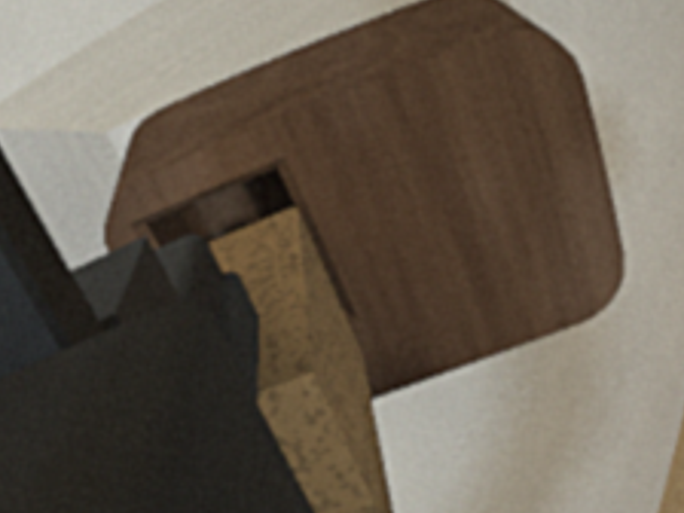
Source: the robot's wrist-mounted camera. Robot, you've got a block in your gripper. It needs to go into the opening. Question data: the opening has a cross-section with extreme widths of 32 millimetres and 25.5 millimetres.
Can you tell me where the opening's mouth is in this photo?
(248, 272)

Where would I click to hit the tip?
(267, 308)

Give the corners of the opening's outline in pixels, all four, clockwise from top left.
(144, 228), (278, 171), (345, 315), (222, 362)

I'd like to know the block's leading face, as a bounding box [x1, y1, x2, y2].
[167, 206, 362, 400]

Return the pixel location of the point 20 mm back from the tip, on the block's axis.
(267, 362)

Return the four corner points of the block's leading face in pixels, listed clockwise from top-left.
(167, 260), (296, 206), (362, 355), (241, 400)

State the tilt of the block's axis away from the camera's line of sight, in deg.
24

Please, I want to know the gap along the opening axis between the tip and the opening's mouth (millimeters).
6.3

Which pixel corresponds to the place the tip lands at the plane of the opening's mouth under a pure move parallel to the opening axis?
(266, 290)

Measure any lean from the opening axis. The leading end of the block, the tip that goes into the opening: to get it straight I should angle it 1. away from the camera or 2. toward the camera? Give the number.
2

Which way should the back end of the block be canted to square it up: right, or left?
It should be canted right.

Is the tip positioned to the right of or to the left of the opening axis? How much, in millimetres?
3.1 mm right

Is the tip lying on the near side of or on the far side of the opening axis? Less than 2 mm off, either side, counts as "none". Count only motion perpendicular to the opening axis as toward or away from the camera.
far side

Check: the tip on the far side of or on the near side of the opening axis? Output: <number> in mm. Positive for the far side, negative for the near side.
3.9

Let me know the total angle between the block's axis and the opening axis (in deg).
8
